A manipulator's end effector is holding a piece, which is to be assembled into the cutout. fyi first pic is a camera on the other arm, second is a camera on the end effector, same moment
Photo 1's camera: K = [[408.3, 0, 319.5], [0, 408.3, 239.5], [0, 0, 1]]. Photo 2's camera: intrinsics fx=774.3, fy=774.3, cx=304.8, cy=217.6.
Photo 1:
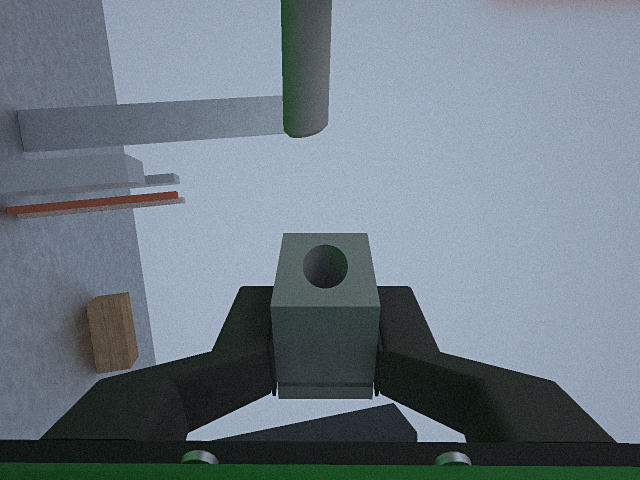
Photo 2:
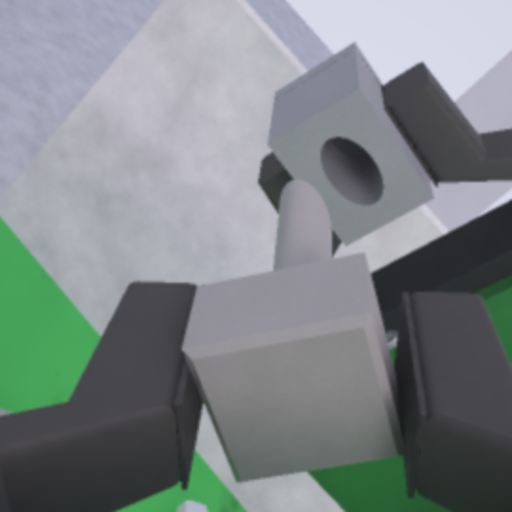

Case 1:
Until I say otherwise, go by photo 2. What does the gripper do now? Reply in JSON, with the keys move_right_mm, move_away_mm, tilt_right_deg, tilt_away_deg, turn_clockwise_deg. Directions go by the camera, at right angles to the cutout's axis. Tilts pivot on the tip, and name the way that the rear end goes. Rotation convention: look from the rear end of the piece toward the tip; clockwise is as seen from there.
{"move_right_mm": 8.5, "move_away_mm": 6.1, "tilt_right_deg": 0, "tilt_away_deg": 3, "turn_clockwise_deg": -20}
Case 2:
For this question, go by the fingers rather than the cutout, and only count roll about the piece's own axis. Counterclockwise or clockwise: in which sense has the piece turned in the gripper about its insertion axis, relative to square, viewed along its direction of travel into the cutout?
Counterclockwise
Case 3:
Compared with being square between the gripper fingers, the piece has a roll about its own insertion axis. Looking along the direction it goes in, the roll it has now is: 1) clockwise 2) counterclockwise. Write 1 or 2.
2
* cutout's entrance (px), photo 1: (325, 264)
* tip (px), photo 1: (306, 130)
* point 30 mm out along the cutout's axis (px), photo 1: (325, 129)
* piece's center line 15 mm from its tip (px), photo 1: (307, 51)
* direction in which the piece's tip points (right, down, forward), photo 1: [-0.02, 0.88, 0.48]
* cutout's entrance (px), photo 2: (352, 172)
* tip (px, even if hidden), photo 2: (305, 217)
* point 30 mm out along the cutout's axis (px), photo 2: (357, 257)
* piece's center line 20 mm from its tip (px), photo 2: (303, 284)
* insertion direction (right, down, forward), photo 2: [0.02, -0.52, 0.85]
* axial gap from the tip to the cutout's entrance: 27 mm
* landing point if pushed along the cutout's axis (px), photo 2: (308, 145)
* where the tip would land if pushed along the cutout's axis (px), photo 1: (309, 242)
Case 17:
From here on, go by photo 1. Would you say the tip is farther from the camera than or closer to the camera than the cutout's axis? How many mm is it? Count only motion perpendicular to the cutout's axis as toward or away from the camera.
10 mm farther
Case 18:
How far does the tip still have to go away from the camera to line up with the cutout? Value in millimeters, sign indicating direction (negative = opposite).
-10
